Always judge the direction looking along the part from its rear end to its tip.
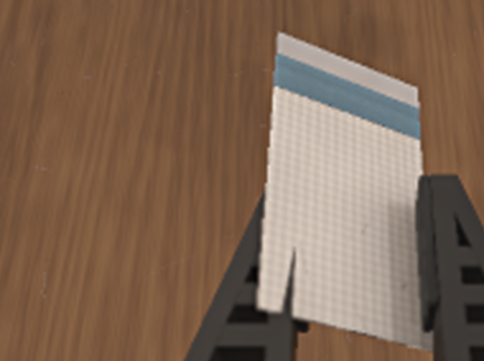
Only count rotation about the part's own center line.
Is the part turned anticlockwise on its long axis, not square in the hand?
no
